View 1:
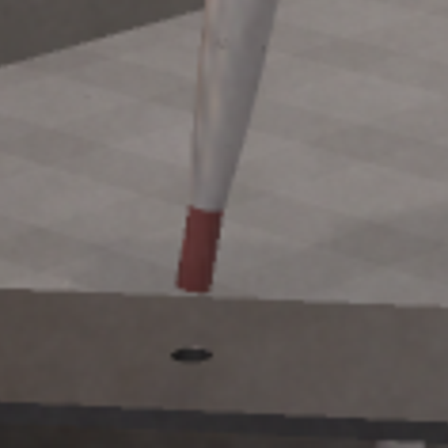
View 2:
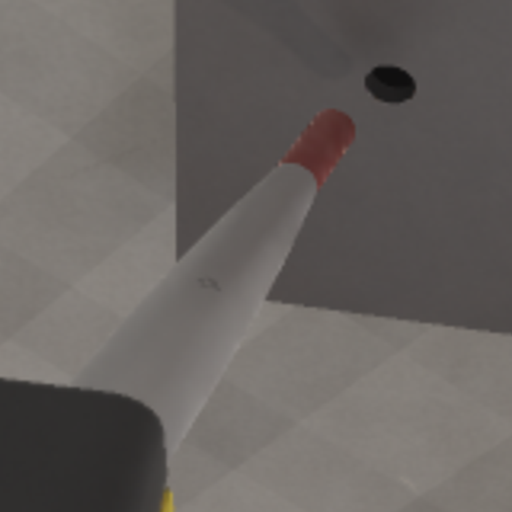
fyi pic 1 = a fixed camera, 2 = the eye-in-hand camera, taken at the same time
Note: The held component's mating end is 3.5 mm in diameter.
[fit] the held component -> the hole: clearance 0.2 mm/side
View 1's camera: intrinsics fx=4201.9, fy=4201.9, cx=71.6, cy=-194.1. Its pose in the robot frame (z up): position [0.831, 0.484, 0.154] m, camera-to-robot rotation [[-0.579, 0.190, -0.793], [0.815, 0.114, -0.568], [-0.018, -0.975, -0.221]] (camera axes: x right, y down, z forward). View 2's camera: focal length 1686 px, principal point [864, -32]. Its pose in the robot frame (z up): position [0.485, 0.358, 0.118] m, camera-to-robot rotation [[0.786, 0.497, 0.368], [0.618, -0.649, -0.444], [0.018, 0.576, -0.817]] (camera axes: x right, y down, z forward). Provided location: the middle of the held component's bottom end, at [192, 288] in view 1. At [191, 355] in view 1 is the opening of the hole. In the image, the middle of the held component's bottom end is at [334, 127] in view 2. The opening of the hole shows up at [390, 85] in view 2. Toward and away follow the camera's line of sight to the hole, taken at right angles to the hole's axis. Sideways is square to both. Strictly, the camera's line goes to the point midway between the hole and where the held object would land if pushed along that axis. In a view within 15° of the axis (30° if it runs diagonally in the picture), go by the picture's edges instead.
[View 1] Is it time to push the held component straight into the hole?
No. Swing the held component's back end 10° to the left and 7° toward the viewer, pivoting on its tip. Move the held component 3.1 mm toward the viewer. Then push it straight in.
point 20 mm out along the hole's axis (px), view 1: [188, 158]
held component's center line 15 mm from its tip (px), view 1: [218, 140]
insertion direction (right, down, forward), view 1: [0.02, 0.98, 0.22]
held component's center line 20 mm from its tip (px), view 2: [226, 275]
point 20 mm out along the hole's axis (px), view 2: [331, 262]
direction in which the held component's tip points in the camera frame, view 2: [0.08, -0.41, 0.91]
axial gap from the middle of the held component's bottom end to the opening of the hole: 5.7 mm
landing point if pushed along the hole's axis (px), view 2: [351, 81]
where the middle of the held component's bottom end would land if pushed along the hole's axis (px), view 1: [193, 344]

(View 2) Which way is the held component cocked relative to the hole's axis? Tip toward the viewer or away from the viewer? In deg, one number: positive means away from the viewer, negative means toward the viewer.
8

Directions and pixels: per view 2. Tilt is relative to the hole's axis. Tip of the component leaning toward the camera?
No
